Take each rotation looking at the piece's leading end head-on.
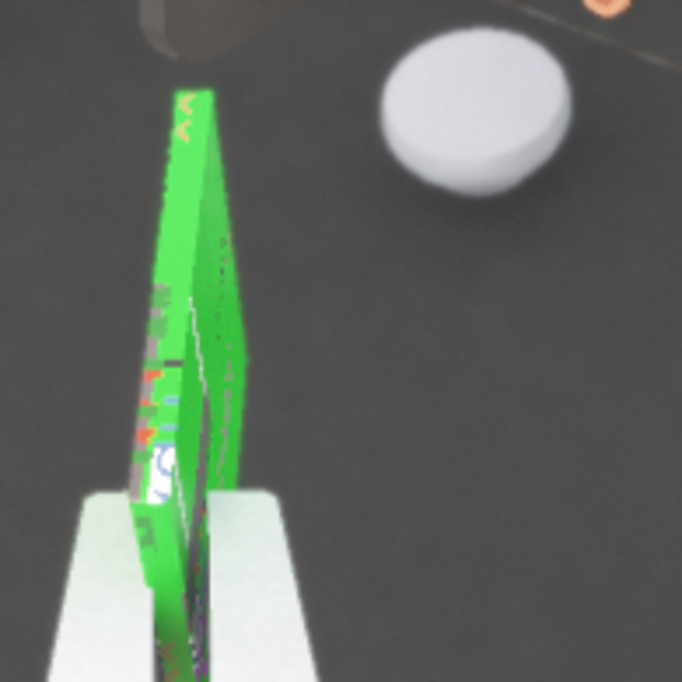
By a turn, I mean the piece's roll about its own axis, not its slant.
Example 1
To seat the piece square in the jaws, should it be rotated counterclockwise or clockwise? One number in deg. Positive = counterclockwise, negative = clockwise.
6
